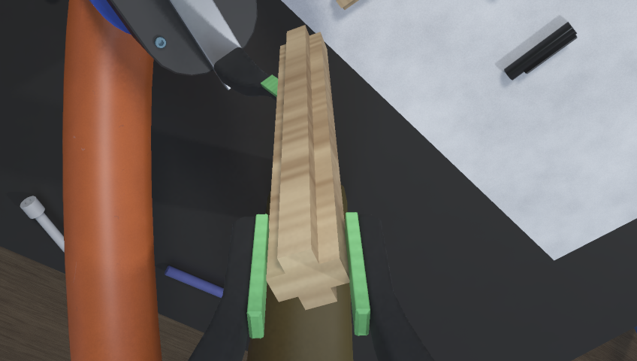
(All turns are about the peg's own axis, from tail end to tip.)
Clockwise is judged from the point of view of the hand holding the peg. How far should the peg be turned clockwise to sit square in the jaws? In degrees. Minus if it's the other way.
20

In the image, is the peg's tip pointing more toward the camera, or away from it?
away

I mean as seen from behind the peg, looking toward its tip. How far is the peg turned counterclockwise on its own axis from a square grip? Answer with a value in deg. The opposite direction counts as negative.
20

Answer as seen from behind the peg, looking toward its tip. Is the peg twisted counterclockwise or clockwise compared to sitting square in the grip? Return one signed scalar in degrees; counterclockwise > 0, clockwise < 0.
20
